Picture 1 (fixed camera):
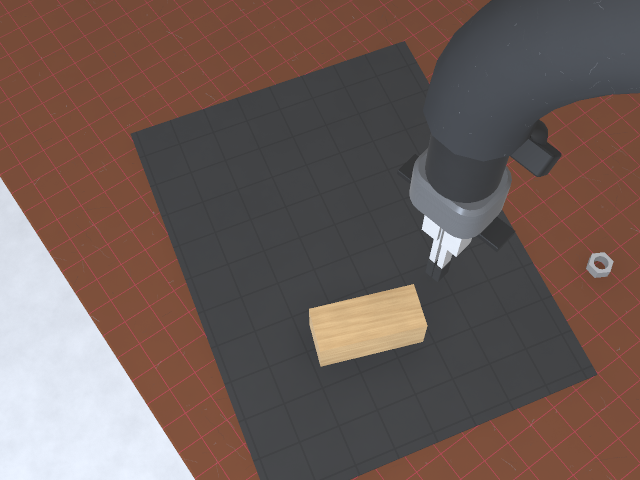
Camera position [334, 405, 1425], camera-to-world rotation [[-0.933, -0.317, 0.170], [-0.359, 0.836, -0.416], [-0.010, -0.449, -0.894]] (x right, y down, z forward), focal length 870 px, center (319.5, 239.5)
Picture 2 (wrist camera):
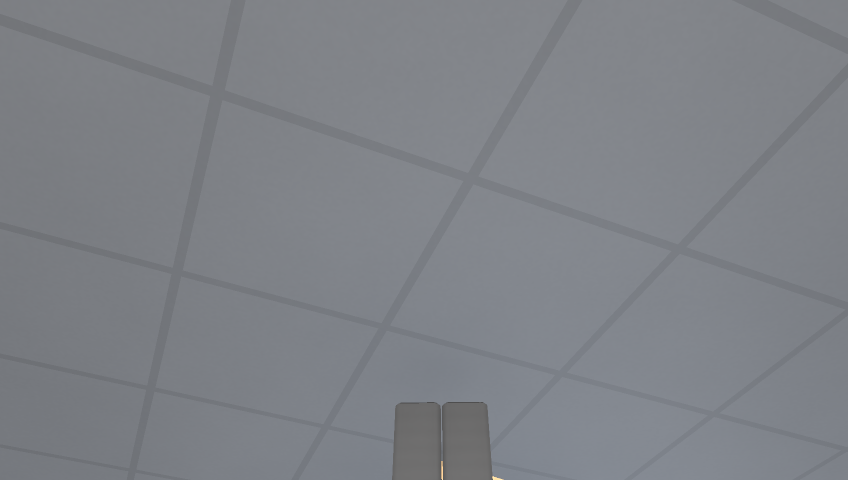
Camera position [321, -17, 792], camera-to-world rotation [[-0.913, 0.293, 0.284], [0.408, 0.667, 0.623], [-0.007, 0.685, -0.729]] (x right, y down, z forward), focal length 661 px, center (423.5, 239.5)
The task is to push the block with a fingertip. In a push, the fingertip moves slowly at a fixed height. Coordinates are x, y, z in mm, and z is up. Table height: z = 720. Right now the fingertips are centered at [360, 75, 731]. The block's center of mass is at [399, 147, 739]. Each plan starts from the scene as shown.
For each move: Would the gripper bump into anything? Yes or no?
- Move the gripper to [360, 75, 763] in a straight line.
No
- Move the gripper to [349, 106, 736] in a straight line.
No
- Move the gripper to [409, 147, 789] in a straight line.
Yes
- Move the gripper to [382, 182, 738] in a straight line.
Yes
